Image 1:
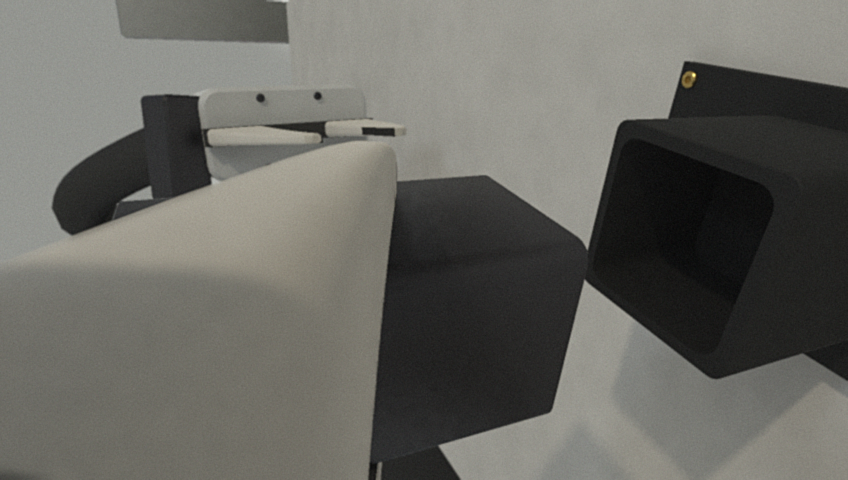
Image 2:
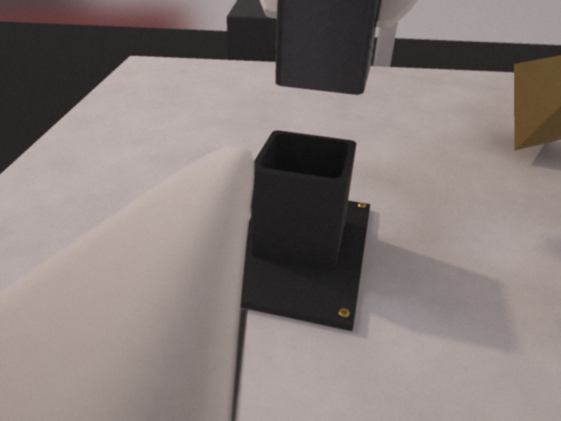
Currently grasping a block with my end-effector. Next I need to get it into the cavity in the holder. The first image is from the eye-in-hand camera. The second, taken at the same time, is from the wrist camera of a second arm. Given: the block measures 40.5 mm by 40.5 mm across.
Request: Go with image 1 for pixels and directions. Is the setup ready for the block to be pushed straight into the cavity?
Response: Not yet. Move the block 4.9 mm up in the image and 3.4 mm toward the camera. Then slide it straight in.
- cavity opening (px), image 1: (664, 241)
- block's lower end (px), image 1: (513, 287)
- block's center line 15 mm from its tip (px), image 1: (452, 297)
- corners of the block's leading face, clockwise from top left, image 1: (481, 170), (594, 246), (551, 421), (463, 312)
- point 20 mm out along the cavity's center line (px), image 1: (600, 251)
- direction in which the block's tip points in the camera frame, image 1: [0.92, -0.11, 0.37]
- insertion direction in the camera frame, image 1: [0.92, -0.11, 0.37]
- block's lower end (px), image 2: (324, 76)
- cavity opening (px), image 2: (306, 153)
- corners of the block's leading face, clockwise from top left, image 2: (292, 60), (370, 68), (363, 96), (273, 85)
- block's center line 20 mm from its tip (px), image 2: (328, 32)
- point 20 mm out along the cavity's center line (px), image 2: (309, 119)
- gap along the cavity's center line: 42.5 mm
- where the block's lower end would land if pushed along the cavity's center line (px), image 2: (317, 155)
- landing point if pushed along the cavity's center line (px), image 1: (658, 262)

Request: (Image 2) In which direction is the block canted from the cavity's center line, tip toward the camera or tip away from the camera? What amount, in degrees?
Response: 0°
